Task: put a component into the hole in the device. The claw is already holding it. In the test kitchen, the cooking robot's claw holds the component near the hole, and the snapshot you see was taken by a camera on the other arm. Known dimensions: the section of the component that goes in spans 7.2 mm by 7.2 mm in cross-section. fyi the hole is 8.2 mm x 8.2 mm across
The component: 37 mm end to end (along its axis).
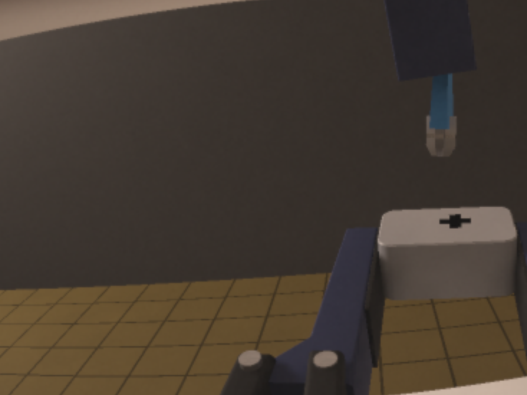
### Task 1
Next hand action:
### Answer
Tilt the component's rear end 3.6° left and 15.7° to the near side, pivoting on its leading end. Twist it 7.7° counterclockwise, as seen from its rear end. Move the component 3 mm right and 1 mm to the far side. Then guide it straight in.
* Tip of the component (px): (440, 156)
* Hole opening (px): (455, 221)
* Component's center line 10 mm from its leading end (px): (441, 115)
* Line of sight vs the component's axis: 86.0°
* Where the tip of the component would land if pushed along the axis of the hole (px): (443, 223)
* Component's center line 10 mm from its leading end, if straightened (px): (439, 117)
